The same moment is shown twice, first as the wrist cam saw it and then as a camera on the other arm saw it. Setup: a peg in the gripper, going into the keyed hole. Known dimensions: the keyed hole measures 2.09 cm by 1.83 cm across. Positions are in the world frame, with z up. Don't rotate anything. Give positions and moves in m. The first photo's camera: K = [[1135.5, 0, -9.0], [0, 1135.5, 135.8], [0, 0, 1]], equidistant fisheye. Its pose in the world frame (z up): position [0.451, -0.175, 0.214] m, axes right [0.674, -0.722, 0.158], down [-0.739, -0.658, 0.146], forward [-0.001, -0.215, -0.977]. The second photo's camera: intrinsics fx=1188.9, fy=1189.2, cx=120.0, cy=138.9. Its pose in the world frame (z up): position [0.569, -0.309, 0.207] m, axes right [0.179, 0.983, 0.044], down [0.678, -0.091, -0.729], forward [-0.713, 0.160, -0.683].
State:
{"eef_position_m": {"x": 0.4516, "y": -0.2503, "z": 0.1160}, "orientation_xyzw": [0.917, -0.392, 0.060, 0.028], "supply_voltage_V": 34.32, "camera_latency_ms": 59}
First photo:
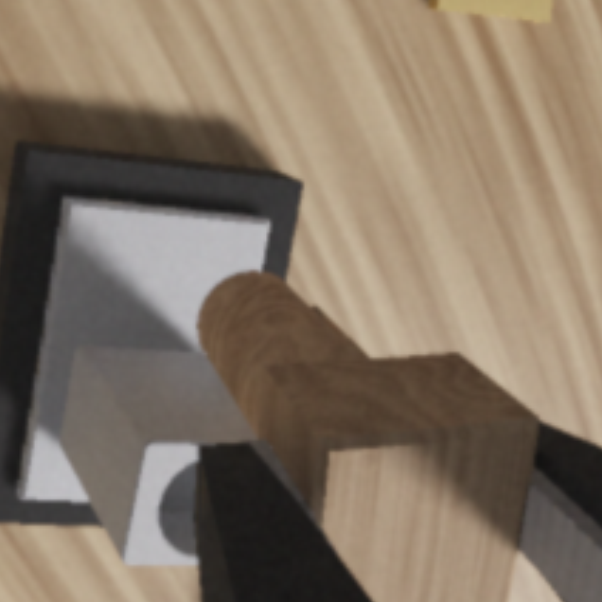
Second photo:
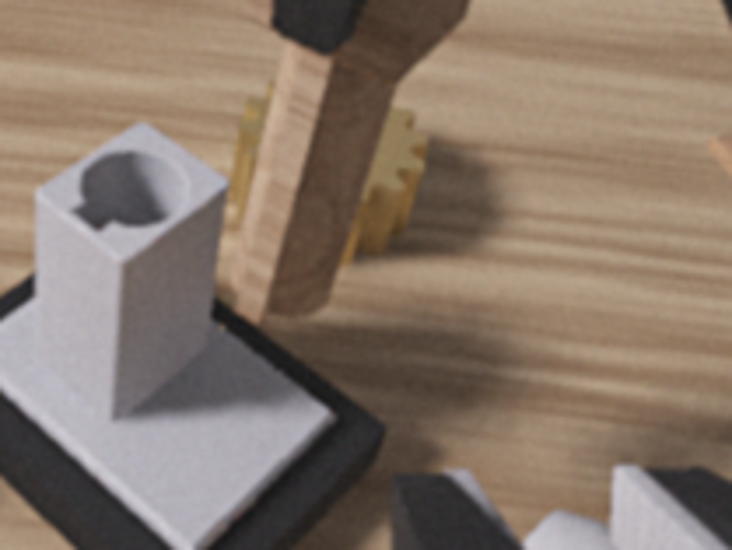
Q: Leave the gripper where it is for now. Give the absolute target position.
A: {"x": 0.4516, "y": -0.2503, "z": 0.1160}
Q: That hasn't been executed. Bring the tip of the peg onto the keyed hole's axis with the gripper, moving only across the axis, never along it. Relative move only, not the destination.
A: {"x": -0.0248, "y": -0.0187, "z": 0.0000}
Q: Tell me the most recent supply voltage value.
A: 34.32 V
